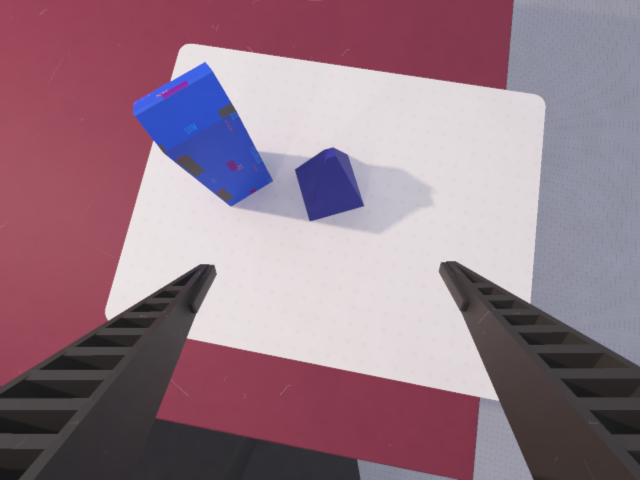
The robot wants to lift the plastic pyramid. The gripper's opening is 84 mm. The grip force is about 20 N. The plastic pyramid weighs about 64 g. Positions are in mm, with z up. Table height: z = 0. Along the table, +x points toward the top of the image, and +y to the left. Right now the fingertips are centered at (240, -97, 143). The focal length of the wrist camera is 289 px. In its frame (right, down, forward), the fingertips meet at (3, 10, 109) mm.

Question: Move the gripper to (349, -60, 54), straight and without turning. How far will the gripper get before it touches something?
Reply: About 96 mm

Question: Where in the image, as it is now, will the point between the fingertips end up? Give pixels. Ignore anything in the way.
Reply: (276, 127)
